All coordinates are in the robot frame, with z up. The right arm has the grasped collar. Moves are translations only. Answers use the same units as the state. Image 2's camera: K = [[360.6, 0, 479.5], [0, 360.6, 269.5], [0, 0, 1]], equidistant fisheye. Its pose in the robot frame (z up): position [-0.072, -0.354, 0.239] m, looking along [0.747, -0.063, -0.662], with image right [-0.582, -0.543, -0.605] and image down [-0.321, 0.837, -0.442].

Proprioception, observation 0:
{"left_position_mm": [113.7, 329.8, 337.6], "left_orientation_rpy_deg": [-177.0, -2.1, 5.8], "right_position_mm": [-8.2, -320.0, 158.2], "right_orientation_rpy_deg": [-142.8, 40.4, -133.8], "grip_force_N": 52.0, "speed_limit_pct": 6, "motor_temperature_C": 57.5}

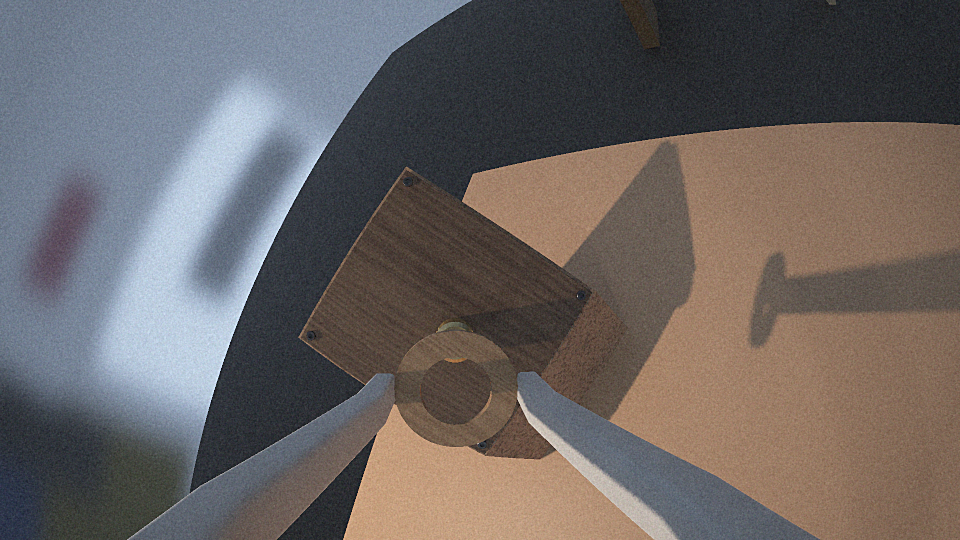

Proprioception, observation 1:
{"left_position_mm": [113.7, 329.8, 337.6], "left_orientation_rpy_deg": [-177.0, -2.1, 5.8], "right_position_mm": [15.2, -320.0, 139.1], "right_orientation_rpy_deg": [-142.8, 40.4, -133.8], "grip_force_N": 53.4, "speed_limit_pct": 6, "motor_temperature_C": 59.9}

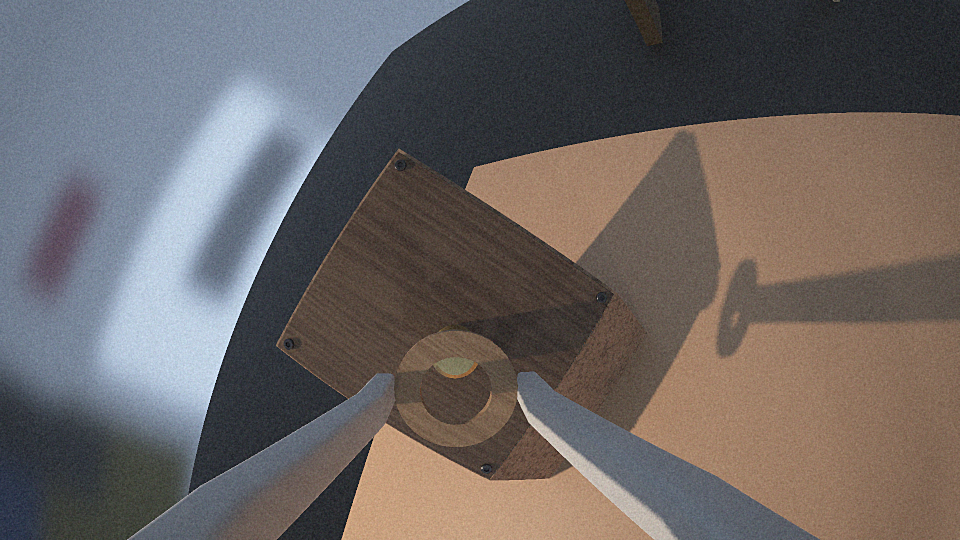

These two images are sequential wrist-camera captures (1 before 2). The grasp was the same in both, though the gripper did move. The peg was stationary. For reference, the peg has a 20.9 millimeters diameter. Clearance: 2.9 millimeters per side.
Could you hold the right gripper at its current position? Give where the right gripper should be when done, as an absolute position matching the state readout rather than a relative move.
[15.2, -320.0, 139.1]
